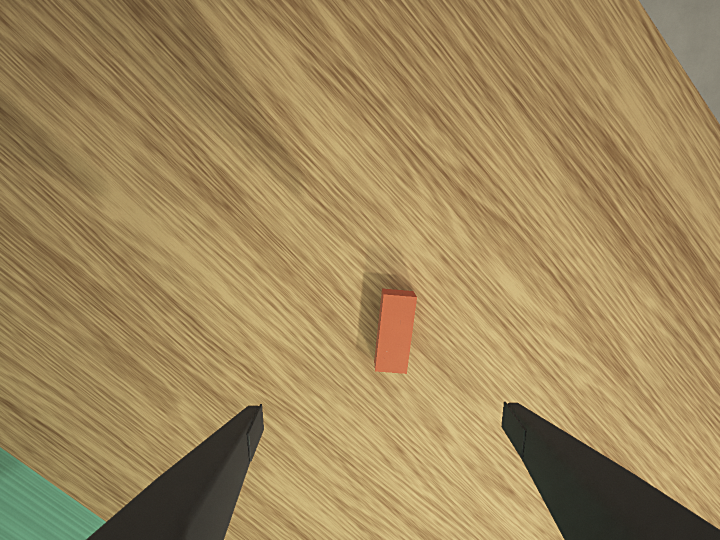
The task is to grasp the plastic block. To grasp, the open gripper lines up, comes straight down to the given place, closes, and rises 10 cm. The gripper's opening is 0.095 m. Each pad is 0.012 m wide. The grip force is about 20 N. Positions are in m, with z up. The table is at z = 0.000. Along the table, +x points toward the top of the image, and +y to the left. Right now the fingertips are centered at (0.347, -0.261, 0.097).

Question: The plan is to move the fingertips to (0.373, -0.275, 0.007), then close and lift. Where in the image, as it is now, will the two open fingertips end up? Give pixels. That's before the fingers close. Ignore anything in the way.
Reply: (320, 289) and (467, 288)

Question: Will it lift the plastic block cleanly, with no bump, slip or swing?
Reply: Yes
